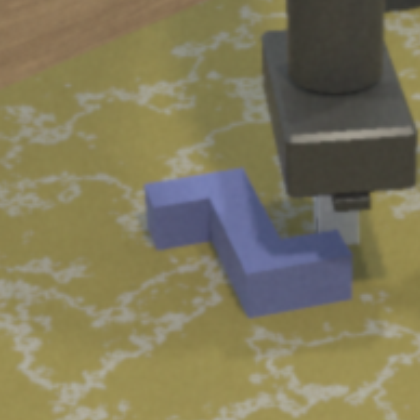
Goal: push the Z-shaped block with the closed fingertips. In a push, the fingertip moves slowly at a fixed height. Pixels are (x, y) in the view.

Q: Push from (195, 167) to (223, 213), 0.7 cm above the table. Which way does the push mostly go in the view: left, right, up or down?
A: down

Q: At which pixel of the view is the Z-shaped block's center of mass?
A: (245, 240)

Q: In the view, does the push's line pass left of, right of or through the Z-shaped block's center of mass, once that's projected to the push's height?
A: Through it

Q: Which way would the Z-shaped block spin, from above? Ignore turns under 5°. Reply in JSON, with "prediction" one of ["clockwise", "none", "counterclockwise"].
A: {"prediction": "none"}
